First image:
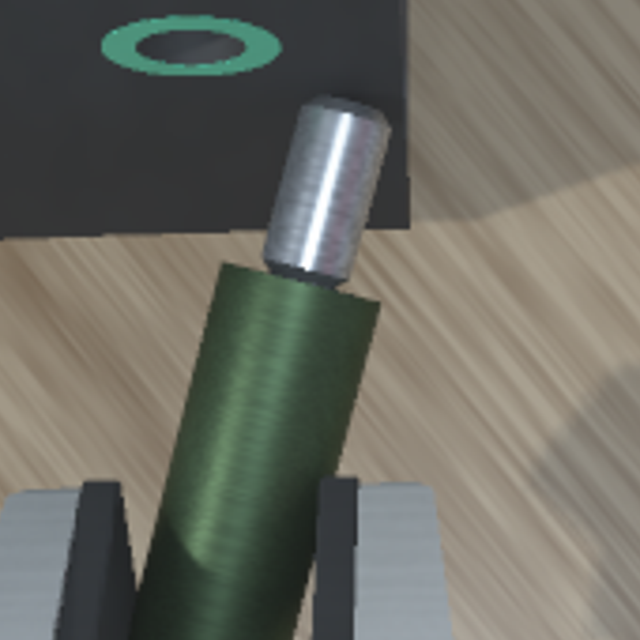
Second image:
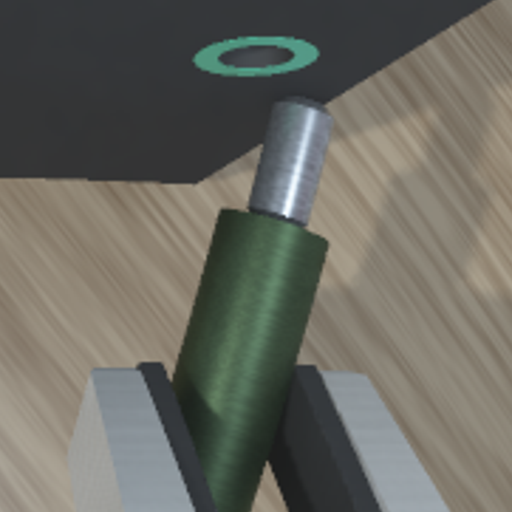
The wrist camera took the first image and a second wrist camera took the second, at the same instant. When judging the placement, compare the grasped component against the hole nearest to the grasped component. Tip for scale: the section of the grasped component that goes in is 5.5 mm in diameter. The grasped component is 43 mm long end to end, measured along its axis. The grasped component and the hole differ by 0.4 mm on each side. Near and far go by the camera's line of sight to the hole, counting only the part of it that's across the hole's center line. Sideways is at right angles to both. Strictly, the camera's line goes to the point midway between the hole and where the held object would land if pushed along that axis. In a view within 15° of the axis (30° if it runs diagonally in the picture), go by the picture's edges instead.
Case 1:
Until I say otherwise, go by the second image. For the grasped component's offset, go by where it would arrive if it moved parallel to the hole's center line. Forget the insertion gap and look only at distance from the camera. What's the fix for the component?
Move it toward the camera.
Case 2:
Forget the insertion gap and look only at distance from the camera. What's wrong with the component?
Too far from the camera.
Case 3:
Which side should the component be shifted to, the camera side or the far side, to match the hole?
The camera side, 11.5 mm.
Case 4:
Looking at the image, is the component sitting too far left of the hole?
No
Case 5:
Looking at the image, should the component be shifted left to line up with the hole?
Yes
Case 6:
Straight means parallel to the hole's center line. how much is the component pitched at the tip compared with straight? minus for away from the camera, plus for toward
+4°
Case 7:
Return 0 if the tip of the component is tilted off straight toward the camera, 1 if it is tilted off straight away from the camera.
0
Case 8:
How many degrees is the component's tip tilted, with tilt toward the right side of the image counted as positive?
19°
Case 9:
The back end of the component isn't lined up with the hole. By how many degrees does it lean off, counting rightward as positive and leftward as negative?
-19°
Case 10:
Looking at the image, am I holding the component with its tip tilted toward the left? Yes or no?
No
